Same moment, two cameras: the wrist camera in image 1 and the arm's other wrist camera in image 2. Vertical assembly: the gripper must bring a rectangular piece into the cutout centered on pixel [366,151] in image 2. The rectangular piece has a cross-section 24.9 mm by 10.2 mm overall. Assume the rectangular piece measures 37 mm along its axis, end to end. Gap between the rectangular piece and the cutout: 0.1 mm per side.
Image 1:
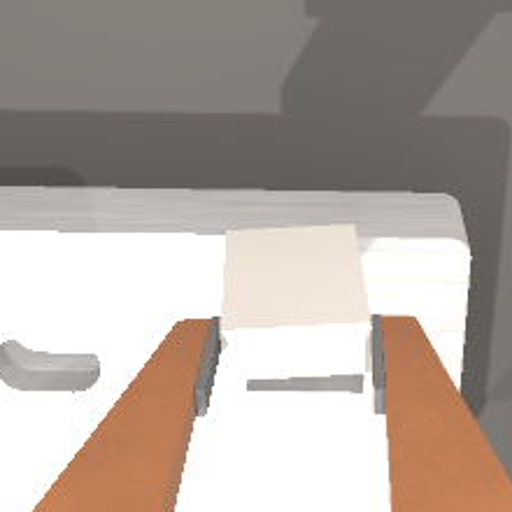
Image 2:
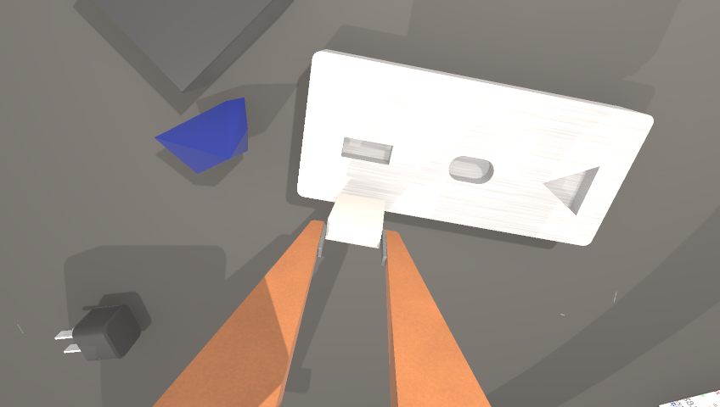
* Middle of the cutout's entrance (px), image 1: (304, 371)
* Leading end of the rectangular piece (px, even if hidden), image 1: (291, 247)
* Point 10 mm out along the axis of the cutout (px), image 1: (302, 398)
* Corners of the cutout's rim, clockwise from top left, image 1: (244, 348), (364, 351), (363, 393), (245, 390)
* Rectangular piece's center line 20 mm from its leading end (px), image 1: (294, 301)
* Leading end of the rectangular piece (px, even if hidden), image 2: (361, 204)
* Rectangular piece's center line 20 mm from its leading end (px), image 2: (357, 219)
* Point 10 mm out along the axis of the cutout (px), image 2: (366, 157)
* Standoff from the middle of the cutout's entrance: 1.2 mm
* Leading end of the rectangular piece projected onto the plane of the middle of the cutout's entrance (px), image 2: (361, 203)
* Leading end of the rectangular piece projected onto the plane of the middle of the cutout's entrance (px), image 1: (291, 244)
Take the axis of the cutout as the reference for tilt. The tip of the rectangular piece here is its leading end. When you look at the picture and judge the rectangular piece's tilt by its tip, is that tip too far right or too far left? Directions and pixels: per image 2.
The tip is too far right.
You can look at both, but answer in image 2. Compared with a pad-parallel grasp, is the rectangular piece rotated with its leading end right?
Yes
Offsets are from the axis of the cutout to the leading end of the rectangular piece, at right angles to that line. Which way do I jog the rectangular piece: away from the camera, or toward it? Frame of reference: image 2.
toward
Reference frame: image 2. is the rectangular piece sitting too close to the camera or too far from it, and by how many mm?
too far from the camera, 29.9 mm
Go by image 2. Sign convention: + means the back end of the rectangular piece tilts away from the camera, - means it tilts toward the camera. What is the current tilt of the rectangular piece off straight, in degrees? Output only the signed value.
-3
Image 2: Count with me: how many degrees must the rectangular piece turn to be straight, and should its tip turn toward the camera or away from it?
3 degrees, toward the camera.
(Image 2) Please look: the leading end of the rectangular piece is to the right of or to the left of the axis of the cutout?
Left
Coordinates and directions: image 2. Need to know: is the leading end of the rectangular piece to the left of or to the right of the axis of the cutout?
Left
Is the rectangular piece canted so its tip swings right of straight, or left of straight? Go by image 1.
Left
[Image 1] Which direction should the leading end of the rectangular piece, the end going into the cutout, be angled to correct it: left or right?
right
